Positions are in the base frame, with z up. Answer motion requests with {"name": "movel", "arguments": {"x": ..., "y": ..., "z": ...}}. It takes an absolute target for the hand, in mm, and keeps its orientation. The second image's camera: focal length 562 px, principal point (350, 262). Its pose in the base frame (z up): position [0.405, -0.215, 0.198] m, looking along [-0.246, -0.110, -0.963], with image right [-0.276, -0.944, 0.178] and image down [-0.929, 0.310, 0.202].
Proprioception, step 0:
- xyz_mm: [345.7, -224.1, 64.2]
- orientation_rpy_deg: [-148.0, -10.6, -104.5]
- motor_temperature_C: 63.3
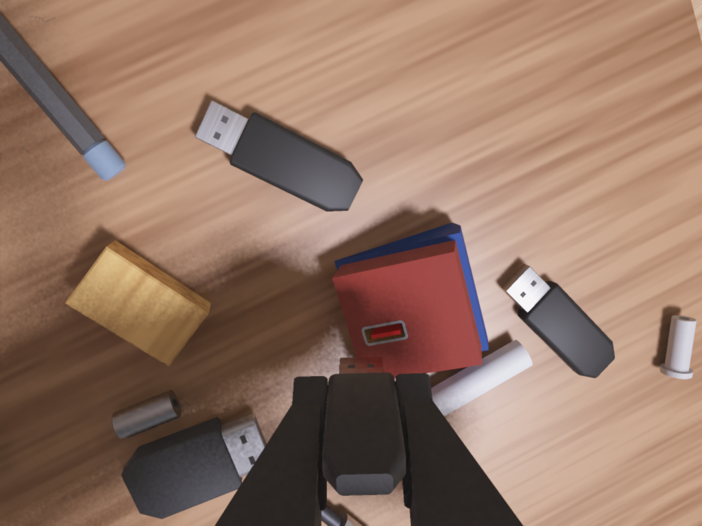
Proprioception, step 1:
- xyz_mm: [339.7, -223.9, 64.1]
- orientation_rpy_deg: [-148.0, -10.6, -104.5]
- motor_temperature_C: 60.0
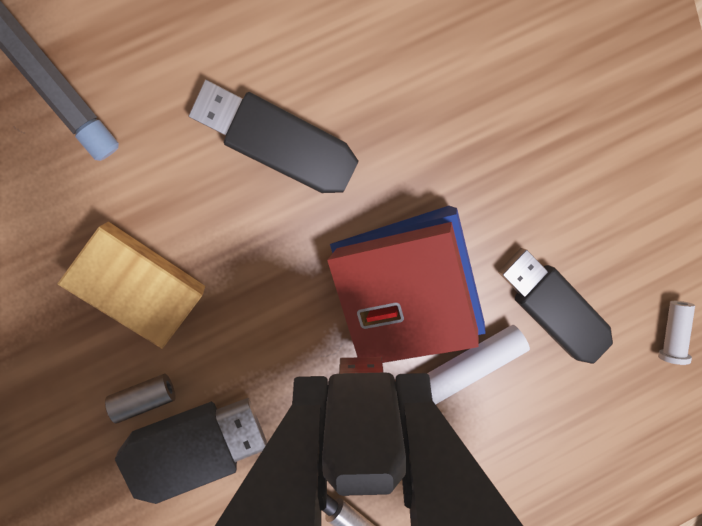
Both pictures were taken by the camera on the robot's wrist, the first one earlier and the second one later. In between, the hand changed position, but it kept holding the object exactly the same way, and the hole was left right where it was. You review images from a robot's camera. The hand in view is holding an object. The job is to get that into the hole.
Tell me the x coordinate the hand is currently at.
339.7 mm
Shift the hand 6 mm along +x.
{"name": "movel", "arguments": {"x": 345.7, "y": -223.9, "z": 64.1}}
